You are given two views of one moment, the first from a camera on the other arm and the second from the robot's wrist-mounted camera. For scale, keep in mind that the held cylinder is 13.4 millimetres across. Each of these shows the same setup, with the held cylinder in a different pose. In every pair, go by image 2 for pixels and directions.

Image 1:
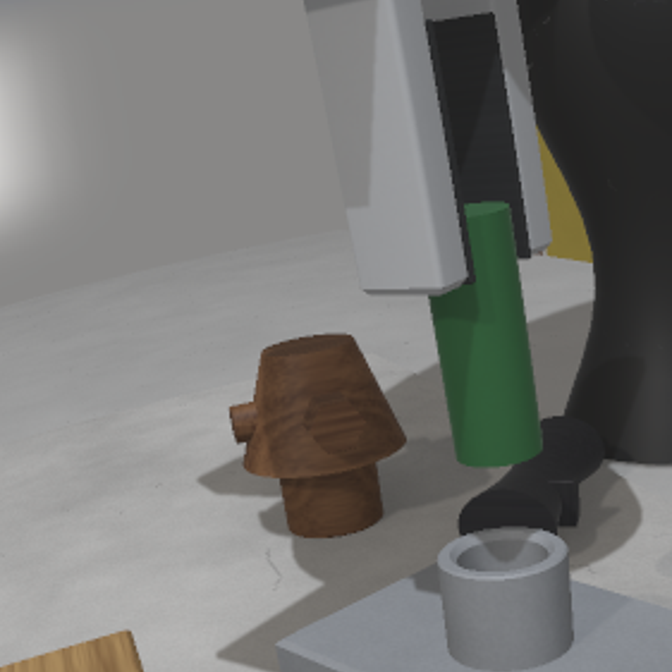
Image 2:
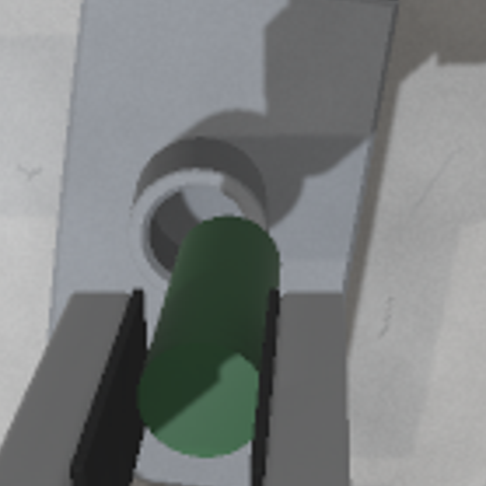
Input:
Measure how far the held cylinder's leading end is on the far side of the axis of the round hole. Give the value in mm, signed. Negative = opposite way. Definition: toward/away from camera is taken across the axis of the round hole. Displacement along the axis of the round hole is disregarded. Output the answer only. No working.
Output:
-2

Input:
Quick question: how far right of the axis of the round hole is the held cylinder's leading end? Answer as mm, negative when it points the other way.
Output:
4

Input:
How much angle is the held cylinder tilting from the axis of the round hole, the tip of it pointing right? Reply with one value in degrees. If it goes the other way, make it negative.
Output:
4
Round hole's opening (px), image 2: (198, 237)
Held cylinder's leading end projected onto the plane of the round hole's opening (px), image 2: (229, 224)
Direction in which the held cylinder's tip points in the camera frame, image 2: [-0.02, -0.33, 0.94]

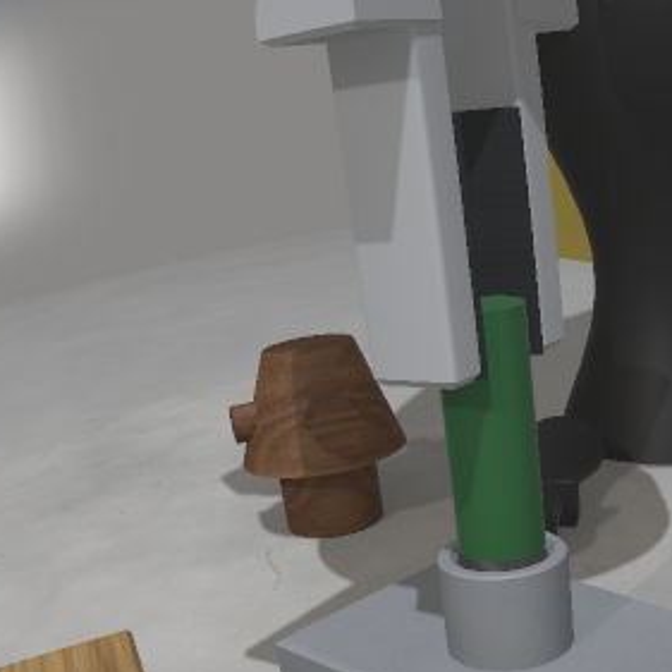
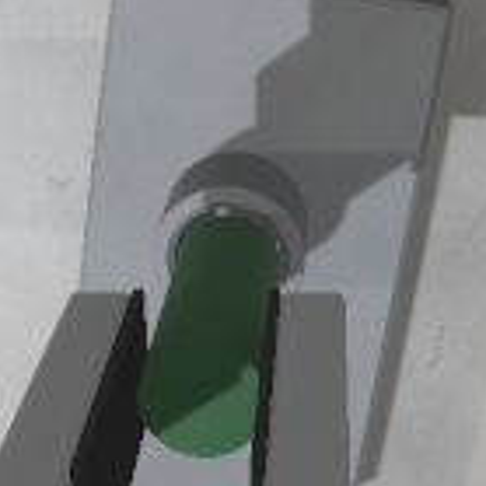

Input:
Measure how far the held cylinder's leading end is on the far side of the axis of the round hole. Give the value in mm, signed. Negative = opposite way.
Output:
0

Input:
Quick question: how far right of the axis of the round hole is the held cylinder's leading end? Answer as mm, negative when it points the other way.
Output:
0

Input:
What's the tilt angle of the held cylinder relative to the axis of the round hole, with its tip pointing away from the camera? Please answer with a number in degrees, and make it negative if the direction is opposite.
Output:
0

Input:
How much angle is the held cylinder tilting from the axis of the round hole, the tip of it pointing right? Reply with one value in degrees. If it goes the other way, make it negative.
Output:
0
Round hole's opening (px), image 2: (228, 261)
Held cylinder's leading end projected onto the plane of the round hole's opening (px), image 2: (229, 261)
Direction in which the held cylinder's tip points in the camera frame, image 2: [-0.02, -0.33, 0.94]
